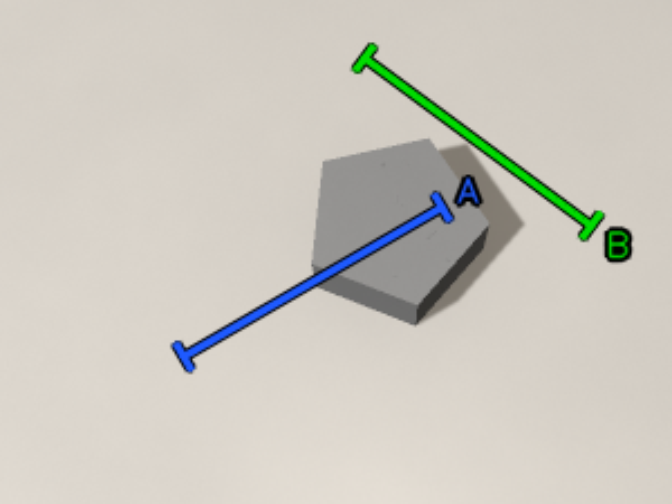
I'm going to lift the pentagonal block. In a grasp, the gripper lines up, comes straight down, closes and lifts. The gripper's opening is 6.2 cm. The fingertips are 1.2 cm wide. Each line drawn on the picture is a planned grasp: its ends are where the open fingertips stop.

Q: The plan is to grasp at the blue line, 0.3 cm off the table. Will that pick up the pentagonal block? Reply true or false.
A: false
